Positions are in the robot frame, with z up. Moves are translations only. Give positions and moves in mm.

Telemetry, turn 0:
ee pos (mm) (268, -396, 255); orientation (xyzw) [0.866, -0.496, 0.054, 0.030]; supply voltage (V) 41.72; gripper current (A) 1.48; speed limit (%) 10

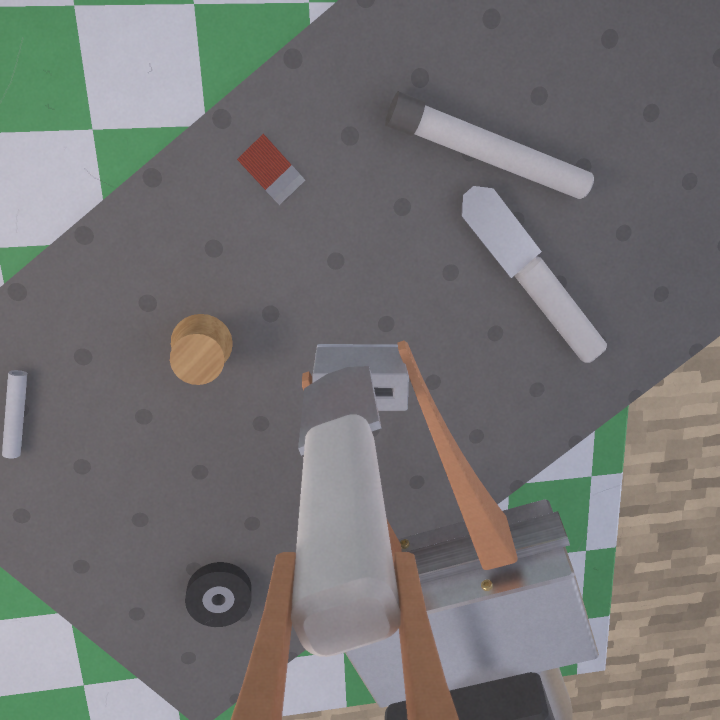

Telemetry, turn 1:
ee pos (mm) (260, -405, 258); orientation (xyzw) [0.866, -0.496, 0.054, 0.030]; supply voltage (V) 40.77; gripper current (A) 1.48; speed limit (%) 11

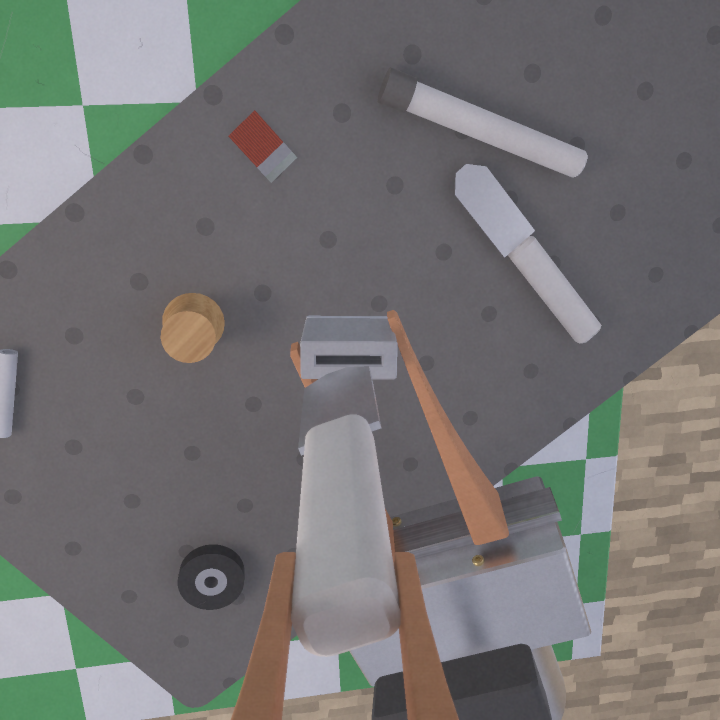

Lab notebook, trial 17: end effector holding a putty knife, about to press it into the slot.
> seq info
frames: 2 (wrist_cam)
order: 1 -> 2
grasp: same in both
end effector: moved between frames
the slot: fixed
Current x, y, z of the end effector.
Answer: (260, -405, 258)
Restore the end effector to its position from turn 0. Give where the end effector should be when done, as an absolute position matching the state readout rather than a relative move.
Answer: (268, -396, 255)
